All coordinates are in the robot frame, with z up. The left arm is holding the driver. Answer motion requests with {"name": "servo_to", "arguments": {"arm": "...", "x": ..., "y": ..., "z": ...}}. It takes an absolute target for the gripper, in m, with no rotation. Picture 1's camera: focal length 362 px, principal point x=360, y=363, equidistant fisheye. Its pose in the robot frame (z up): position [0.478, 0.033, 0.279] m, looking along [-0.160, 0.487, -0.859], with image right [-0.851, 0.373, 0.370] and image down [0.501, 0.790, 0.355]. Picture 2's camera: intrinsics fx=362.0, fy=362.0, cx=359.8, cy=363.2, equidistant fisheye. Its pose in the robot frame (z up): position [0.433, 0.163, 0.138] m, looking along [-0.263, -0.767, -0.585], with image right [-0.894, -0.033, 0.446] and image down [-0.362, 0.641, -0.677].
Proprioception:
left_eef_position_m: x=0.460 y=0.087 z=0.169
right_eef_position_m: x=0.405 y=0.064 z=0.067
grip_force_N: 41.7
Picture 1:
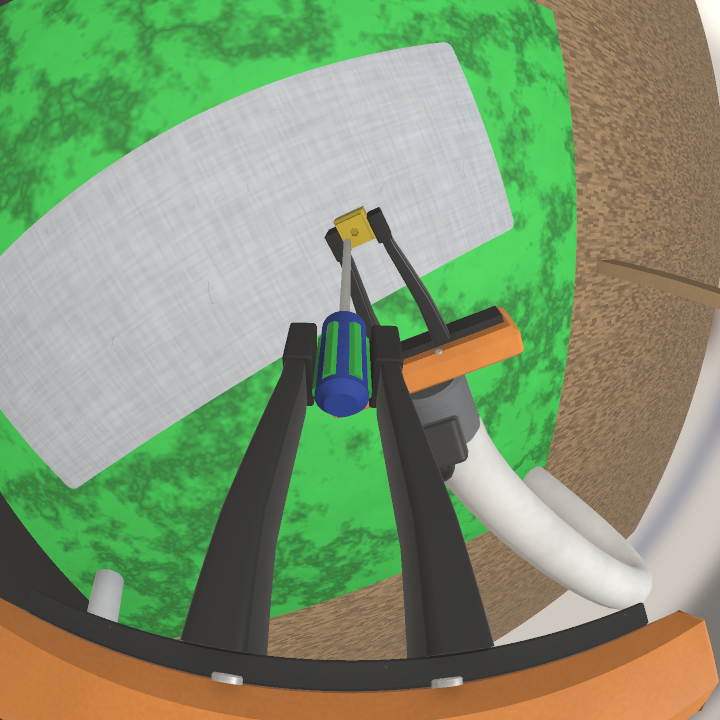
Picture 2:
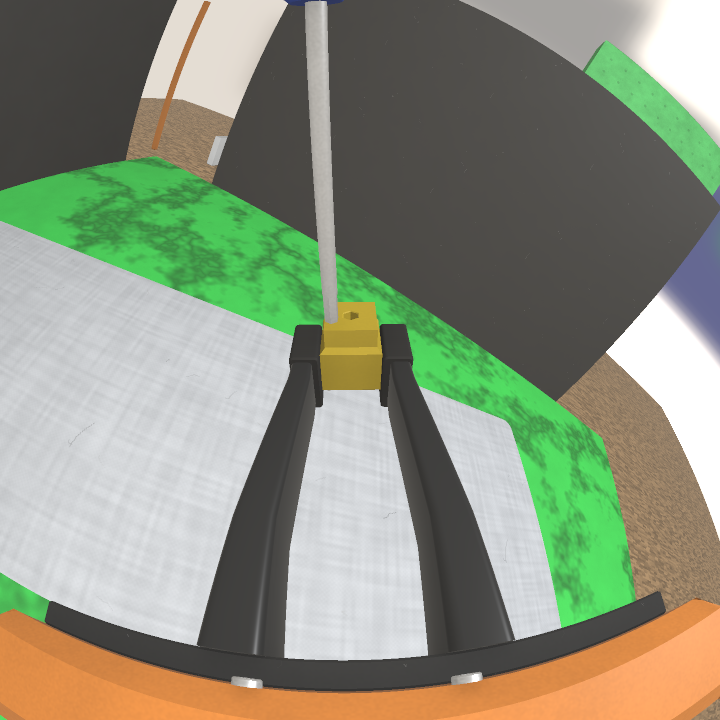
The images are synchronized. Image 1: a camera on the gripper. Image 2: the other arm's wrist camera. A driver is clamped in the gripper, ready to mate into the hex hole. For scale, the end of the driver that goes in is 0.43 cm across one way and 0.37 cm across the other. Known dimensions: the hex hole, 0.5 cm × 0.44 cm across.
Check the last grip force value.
41.7 N
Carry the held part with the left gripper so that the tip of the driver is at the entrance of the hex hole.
{"name": "servo_to", "arguments": {"arm": "left", "x": 0.455, "y": 0.083, "z": 0.171}}
